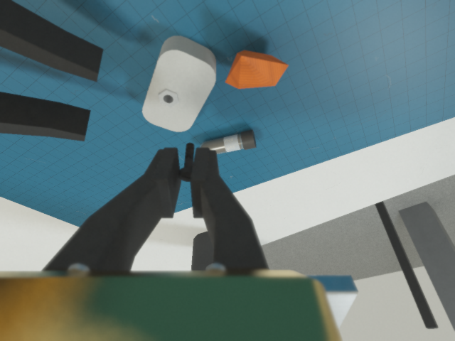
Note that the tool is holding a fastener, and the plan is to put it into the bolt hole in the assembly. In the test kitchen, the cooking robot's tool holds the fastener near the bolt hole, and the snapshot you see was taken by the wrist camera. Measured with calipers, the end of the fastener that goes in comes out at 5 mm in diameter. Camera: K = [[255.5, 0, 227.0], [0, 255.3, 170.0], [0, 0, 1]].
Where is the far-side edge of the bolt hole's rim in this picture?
[167, 103]
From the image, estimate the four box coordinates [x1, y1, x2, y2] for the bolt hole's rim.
[163, 94, 173, 103]
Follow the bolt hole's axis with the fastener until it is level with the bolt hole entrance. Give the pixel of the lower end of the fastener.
[193, 114]
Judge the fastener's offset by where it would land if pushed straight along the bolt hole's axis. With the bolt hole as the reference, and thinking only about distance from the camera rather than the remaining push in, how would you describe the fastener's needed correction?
Closer to the camera
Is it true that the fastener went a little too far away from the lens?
Yes
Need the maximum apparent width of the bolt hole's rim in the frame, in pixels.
10 px
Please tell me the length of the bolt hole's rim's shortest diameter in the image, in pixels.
8 px
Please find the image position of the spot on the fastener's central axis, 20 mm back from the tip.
[187, 173]
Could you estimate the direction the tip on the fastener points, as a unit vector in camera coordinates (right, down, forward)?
[-0.02, -0.82, 0.57]
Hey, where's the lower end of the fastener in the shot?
[190, 145]
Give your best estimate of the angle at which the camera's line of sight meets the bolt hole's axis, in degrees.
39°
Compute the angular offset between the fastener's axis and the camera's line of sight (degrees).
50°
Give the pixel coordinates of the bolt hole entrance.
[168, 99]
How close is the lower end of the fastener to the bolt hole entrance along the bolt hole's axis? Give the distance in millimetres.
27.4 mm
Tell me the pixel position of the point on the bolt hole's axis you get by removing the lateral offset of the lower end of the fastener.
[161, 130]
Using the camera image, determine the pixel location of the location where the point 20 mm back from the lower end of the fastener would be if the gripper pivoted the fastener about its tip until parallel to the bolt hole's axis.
[187, 172]
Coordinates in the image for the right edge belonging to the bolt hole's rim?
[173, 100]
